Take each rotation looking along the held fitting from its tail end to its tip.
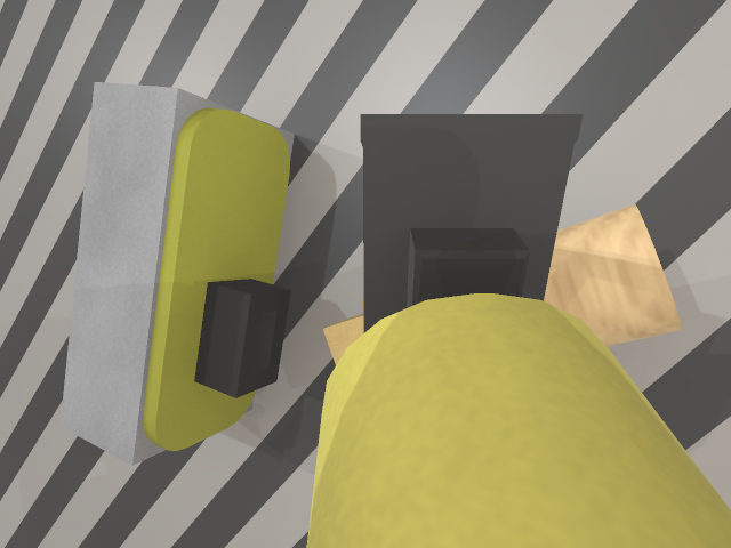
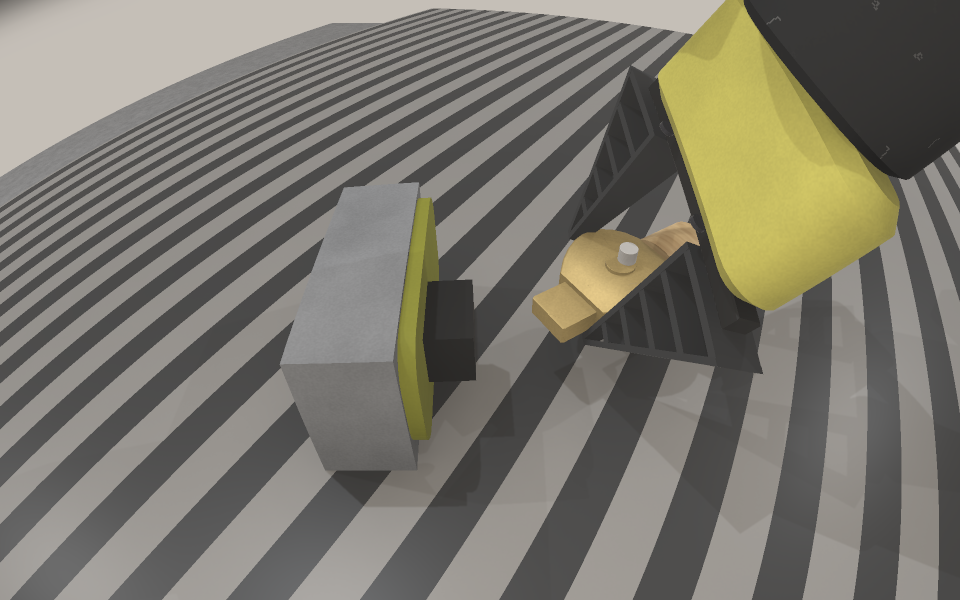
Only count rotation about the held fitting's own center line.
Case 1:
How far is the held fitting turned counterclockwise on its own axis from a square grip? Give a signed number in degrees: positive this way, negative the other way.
-18.6
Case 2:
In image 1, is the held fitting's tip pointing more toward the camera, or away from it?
Away
